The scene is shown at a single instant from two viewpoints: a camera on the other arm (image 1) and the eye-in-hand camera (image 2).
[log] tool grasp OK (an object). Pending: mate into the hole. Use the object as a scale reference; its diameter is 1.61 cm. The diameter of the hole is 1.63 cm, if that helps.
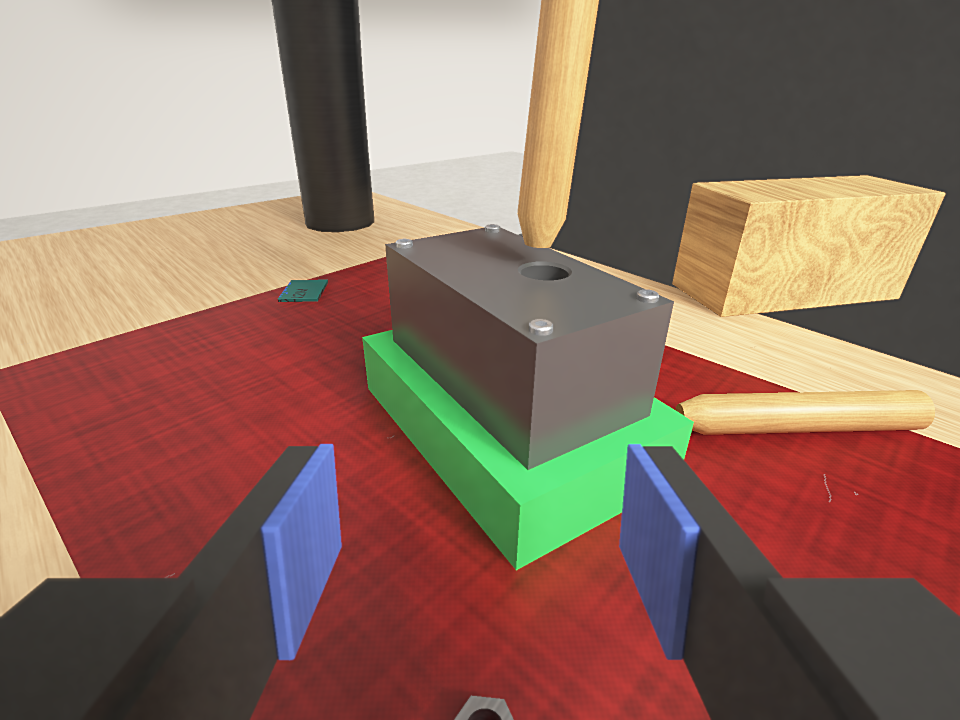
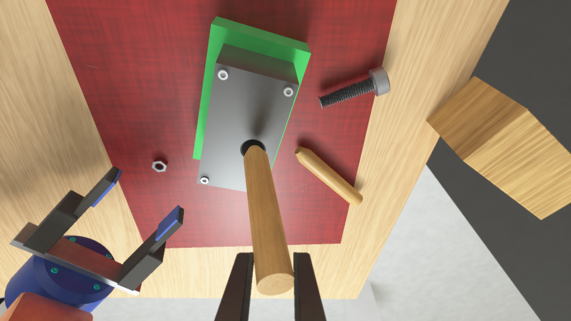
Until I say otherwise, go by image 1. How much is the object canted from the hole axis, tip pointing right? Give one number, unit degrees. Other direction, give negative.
-4
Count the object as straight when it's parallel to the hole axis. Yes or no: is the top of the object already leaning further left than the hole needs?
no
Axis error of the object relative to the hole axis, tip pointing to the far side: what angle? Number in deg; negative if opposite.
-6
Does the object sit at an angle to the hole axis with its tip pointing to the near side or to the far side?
near side
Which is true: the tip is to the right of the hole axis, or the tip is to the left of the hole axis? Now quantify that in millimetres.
left, 3.0 mm
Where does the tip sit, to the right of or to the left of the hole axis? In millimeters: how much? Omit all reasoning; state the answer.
left, 3.0 mm
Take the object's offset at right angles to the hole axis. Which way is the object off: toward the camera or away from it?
Away from the camera, 3.8 mm.
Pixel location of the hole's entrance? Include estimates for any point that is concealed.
(544,270)
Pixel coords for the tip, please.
(537,245)
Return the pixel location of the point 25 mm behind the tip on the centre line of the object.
(547,166)
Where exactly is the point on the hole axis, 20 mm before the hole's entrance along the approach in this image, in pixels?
(549,210)
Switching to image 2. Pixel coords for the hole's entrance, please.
(253,149)
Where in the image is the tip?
(254,150)
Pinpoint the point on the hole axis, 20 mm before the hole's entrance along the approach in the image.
(252,167)
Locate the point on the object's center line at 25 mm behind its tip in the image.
(258,173)
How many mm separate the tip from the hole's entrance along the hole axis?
7.5 mm
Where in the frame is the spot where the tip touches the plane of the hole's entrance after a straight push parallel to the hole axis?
(254,144)
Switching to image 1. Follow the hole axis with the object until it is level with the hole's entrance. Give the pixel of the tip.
(536,266)
